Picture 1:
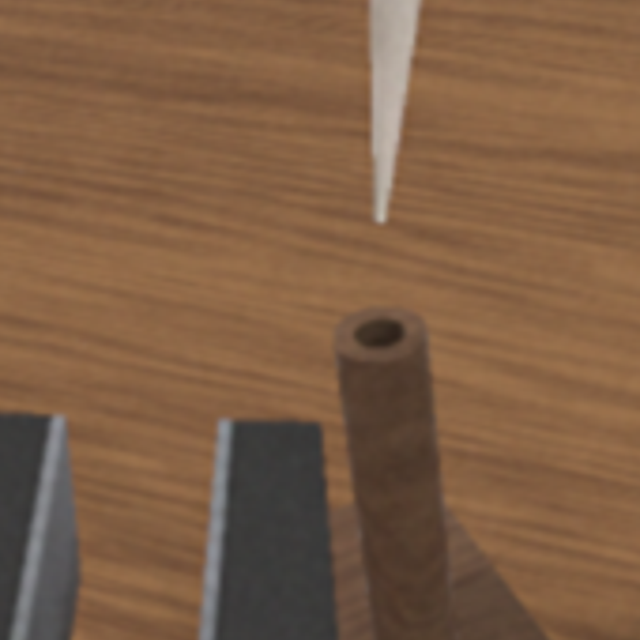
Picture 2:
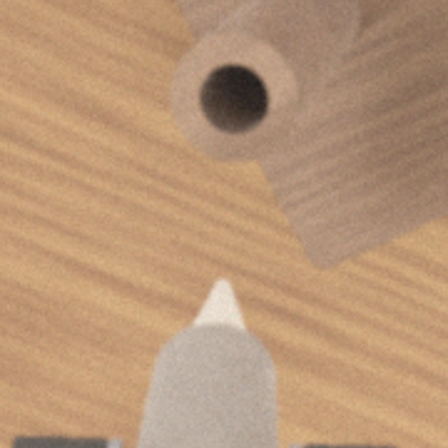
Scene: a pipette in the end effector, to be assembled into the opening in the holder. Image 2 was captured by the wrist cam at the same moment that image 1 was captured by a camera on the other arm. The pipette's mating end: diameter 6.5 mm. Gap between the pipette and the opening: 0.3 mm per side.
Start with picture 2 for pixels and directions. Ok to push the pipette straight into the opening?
No. Swing the pipette's rear end 9° left and 4° down in the image, pivoting on its tip. Shift the pipette 2.8 mm left and 12.3 mm up in the image. Then push it straight in.
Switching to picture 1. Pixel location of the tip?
(380, 219)
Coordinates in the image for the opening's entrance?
(379, 333)
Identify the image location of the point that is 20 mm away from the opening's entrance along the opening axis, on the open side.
(365, 208)
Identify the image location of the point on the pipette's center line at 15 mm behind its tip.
(387, 107)
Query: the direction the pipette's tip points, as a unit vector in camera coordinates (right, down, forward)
[-0.05, 0.83, 0.55]
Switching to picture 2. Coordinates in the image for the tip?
(223, 286)
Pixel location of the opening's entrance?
(234, 99)
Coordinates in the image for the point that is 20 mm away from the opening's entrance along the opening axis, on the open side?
(198, 138)
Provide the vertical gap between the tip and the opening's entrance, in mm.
25.9 mm
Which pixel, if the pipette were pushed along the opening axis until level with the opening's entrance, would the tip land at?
(264, 218)
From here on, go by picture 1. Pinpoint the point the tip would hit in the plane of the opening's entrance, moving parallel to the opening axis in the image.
(398, 386)
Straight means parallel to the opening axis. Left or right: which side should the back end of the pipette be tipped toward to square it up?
Left
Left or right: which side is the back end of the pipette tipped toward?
Right
